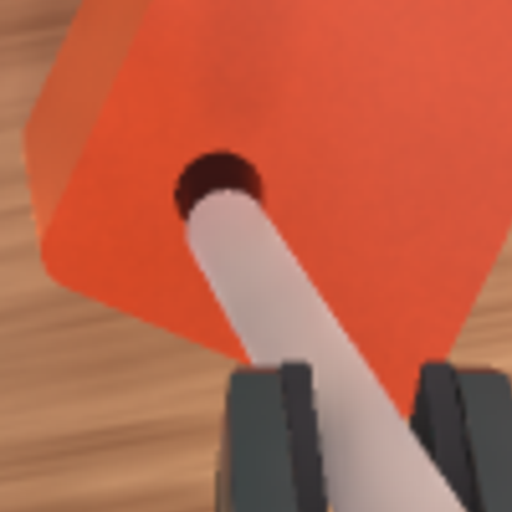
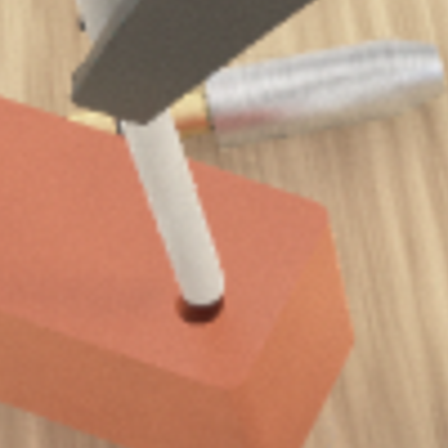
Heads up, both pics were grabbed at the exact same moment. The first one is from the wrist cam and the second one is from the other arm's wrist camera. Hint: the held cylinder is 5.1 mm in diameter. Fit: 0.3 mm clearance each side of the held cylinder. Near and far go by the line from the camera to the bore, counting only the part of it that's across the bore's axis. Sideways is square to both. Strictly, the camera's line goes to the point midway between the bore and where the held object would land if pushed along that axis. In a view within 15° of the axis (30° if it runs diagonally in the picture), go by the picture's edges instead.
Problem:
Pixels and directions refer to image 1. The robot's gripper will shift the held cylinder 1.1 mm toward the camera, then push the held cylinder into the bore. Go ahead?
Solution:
No. Tilt the held cylinder's tail end 2° left, pivoting on its tip. Then make that move, and guide it straight in.
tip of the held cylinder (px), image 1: [225, 228]
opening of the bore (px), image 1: [219, 195]
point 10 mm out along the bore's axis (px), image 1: [236, 234]
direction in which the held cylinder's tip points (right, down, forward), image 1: [-0.04, -0.19, 0.98]
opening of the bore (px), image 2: [199, 304]
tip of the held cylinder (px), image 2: [203, 287]
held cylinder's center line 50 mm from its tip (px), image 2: [111, 18]
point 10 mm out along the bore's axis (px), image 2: [184, 262]
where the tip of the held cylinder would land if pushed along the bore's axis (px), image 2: [209, 303]
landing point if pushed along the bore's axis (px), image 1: [219, 213]
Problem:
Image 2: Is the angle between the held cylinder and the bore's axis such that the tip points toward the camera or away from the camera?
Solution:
toward
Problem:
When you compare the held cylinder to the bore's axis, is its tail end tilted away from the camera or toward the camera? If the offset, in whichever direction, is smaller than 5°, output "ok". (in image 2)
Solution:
ok
